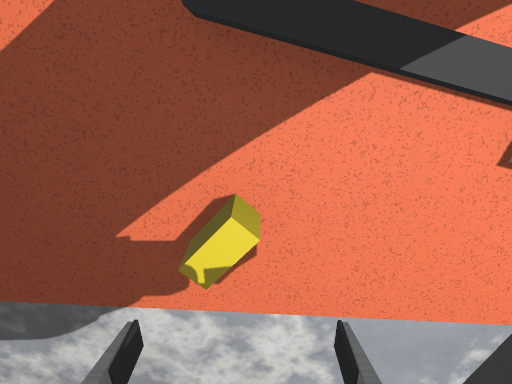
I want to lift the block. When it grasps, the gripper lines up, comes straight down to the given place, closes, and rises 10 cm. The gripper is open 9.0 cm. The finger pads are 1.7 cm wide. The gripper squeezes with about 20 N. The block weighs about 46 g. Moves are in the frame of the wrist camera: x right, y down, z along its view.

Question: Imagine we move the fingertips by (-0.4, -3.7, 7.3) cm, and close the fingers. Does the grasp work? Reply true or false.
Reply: true

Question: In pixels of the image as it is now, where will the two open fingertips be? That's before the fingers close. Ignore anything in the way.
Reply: (176, 230) and (300, 230)
